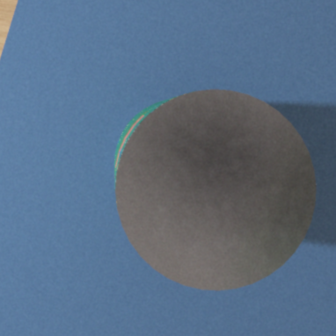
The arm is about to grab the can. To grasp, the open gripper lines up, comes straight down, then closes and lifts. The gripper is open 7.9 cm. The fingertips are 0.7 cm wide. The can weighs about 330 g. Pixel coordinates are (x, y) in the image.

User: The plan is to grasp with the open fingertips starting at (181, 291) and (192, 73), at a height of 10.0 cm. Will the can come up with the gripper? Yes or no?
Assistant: Yes
